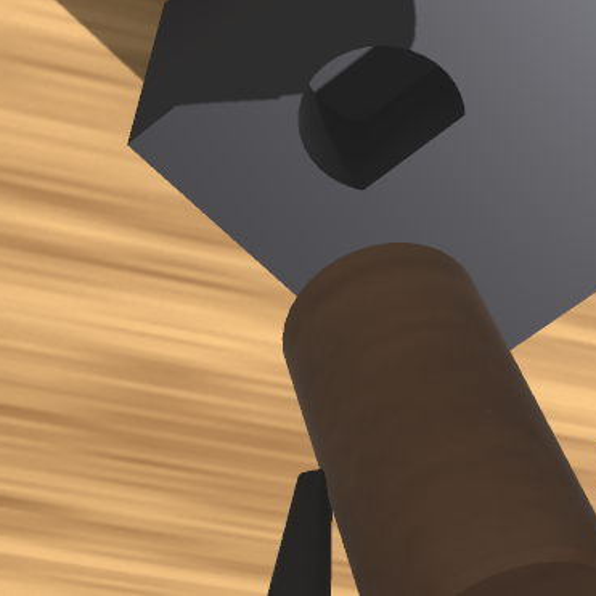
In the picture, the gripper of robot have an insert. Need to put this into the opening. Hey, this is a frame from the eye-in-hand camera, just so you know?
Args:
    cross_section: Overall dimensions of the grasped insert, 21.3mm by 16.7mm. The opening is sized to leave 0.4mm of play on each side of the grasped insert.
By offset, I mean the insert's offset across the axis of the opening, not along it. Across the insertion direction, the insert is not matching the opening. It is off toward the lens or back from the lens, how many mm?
Toward the lens, 1.0 mm.
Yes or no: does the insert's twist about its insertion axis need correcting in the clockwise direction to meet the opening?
No
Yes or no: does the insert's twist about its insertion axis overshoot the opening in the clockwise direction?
Yes
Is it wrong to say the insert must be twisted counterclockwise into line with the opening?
No
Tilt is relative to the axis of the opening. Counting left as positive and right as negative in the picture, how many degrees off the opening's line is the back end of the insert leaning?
-13°
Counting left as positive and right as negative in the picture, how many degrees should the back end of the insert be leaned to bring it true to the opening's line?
13°
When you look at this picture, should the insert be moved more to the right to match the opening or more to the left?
right
